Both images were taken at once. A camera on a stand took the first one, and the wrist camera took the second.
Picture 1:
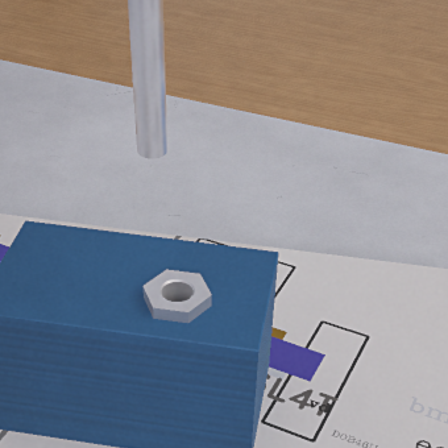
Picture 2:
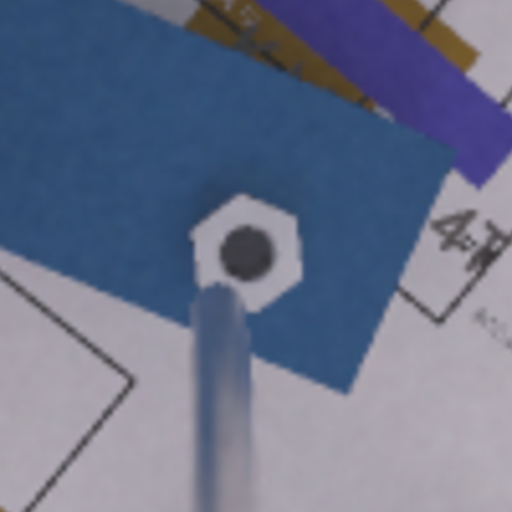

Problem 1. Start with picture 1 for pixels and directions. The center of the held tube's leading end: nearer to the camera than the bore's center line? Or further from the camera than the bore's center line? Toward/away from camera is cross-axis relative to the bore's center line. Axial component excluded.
nearer

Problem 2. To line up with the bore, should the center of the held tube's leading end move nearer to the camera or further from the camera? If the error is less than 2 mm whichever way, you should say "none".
further

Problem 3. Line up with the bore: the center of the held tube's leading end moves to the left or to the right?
right

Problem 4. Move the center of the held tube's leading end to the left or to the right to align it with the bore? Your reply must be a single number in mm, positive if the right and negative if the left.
4.7

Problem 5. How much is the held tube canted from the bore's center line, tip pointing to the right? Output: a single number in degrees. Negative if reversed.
1

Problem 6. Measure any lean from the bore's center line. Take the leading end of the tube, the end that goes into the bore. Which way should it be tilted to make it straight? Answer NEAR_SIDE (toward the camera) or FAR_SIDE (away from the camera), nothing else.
NEAR_SIDE
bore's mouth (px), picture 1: [177, 290]
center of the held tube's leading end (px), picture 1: [152, 149]
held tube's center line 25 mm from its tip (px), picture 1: [146, 34]
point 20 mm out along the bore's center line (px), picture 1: [176, 221]
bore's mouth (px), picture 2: [247, 254]
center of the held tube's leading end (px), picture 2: [218, 308]
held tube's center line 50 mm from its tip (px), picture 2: [221, 411]
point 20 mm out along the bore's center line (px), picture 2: [254, 269]
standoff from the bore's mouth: 40.2 mm
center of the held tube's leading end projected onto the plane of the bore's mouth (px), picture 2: [209, 272]
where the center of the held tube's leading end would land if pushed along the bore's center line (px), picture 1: [157, 299]

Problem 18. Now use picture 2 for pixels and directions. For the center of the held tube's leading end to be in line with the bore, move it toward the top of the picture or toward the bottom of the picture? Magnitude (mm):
up, 2.5 mm

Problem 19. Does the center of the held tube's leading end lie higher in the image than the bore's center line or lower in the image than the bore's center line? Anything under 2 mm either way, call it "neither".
lower
